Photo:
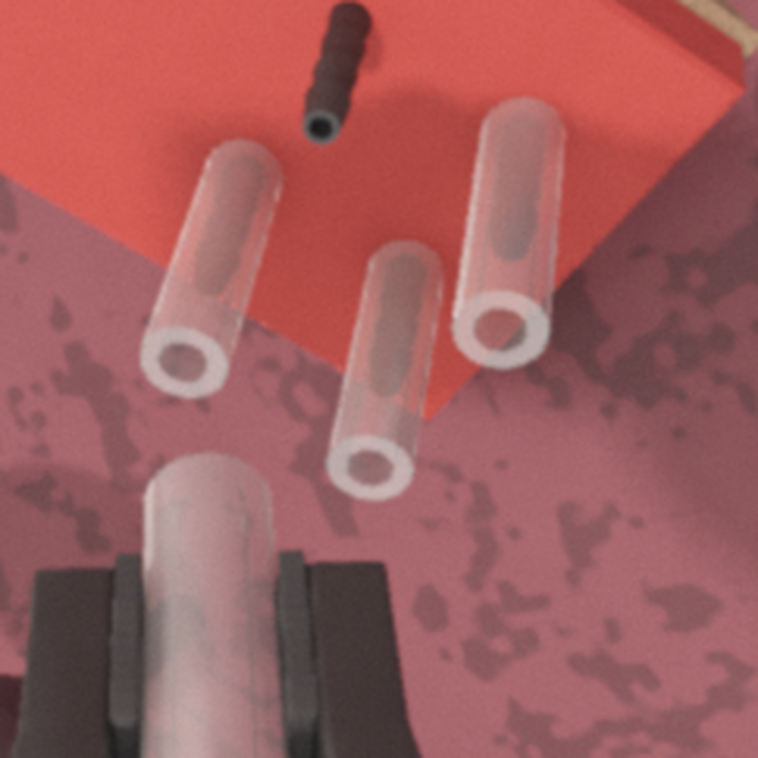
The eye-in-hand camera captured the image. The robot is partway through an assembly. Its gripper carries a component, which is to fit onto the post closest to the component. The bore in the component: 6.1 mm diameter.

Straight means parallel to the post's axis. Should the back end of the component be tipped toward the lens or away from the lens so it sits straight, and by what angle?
Away from the lens, 7°
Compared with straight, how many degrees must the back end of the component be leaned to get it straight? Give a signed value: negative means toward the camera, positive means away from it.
+7°
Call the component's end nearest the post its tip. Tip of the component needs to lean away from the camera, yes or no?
No
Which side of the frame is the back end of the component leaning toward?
Right
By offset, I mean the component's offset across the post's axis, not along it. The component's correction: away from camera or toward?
Away from the camera.
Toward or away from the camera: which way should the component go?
Away from the camera
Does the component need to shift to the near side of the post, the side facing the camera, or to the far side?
far
